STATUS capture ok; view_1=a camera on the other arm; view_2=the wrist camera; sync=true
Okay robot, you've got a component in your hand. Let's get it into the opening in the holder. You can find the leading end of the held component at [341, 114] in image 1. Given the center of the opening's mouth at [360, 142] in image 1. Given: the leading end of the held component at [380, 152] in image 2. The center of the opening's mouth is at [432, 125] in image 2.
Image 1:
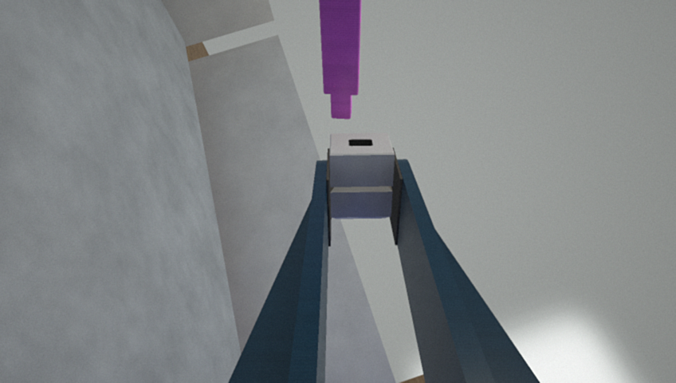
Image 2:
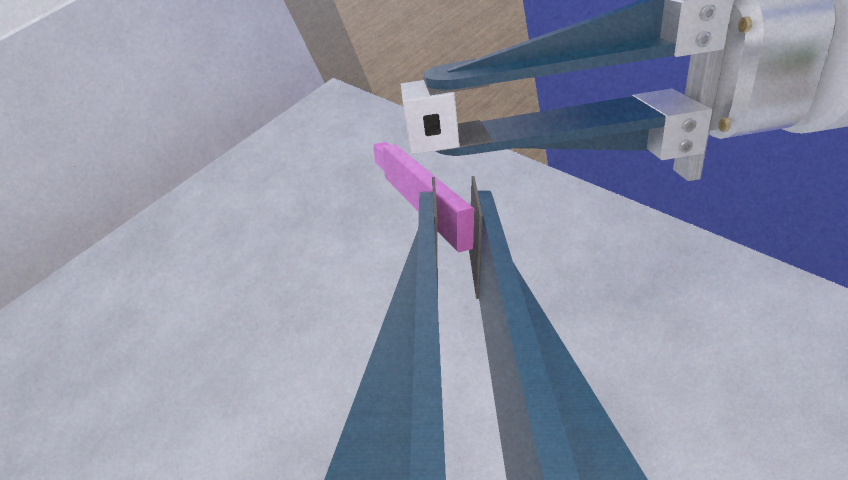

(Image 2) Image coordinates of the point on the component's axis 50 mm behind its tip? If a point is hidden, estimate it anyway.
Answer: [444, 210]
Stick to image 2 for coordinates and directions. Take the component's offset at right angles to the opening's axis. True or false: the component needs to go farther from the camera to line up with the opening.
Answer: False
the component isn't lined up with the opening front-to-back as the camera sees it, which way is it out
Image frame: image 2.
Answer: back, away from the camera
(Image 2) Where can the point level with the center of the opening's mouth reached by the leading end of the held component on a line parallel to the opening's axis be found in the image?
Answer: [380, 148]
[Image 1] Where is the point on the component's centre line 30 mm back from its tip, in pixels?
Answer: [340, 32]
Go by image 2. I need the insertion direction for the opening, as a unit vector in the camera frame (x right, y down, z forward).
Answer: [-0.07, -0.53, 0.85]
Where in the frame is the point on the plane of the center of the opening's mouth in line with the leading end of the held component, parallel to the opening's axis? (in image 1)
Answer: [341, 122]
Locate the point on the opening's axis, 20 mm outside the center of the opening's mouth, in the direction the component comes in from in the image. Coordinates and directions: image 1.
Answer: [361, 78]
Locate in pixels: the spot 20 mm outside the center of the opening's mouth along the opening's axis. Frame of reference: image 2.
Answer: [437, 146]
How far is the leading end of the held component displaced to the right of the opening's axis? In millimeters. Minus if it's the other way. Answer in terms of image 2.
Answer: -18.6
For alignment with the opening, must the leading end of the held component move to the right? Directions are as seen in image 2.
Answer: Yes
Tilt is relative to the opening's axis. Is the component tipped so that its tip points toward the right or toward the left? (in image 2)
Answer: Its tip points toward the left.
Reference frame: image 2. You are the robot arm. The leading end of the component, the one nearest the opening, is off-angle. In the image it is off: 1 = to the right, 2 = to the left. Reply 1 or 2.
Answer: 2
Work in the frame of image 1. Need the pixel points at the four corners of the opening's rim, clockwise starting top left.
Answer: [348, 139], [371, 139], [373, 145], [348, 146]
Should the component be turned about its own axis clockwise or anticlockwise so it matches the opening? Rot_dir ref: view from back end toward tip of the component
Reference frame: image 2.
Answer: Anticlockwise
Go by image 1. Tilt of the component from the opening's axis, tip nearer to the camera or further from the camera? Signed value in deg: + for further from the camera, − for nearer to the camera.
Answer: 20
